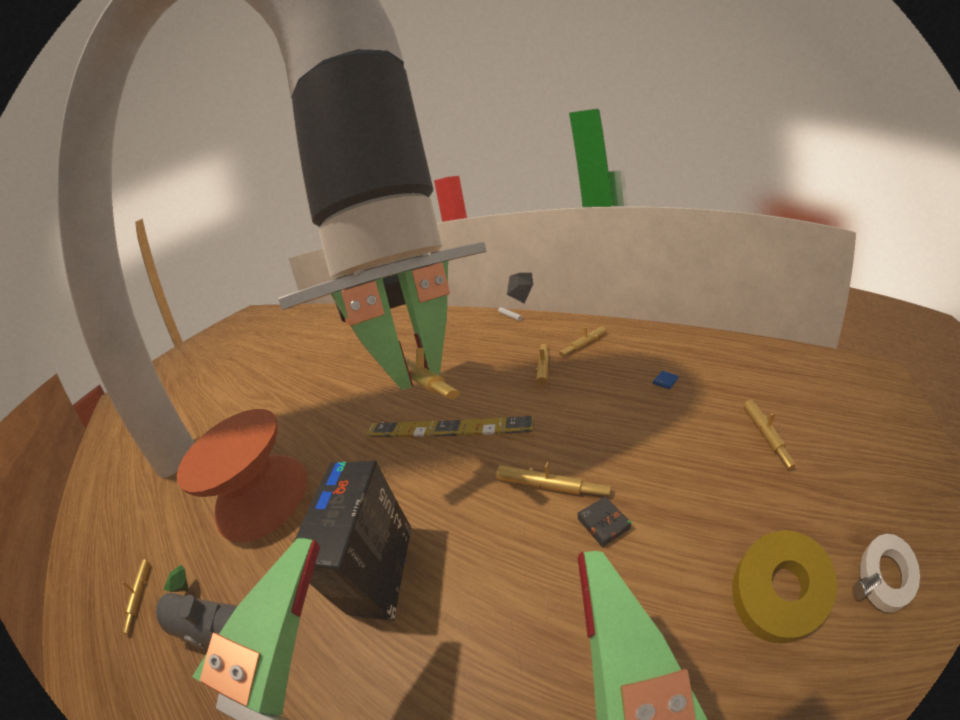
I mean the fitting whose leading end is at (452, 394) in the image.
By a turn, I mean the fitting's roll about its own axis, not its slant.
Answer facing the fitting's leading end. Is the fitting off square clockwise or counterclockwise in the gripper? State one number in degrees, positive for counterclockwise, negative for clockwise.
-14
